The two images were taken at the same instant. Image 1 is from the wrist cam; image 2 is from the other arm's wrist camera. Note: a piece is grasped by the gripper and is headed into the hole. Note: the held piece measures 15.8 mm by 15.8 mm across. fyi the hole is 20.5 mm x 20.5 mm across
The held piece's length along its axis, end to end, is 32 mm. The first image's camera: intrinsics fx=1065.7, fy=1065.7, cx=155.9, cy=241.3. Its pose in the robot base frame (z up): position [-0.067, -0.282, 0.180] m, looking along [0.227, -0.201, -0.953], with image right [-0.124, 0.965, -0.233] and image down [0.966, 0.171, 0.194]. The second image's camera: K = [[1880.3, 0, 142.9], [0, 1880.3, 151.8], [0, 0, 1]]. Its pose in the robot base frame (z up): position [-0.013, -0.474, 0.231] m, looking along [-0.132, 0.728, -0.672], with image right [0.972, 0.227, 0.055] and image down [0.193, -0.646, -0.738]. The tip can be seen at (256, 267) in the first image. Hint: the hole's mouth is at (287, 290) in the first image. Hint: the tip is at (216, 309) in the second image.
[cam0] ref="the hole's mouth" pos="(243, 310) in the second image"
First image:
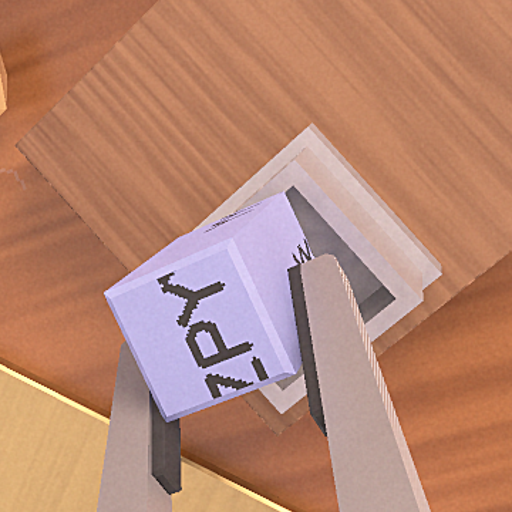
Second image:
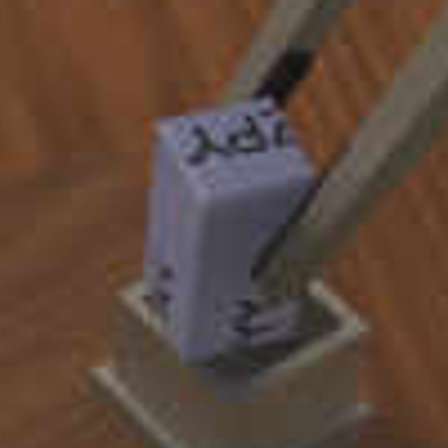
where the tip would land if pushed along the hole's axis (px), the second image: (214, 327)
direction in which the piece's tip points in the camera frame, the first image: [0.29, -0.20, 0.94]
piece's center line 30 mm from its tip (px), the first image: (200, 329)
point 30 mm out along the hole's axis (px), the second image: (264, 152)
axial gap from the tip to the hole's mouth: 4 mm
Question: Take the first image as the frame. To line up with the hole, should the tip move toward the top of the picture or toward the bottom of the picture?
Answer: down
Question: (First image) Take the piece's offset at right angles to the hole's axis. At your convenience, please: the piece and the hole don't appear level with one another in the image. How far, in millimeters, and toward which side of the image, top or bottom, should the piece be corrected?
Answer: Toward the bottom, 4 mm
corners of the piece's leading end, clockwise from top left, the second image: (150, 283), (244, 260), (283, 336), (187, 360)
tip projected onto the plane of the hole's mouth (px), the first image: (260, 261)
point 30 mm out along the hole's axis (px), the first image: (256, 354)
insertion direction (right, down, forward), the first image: [0.23, -0.19, 0.95]
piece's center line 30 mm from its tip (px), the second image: (237, 157)
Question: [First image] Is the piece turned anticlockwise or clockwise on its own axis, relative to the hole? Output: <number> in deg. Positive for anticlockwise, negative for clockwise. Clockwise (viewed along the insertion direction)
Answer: -17
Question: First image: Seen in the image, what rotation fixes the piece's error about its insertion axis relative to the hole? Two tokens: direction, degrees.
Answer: anticlockwise 17
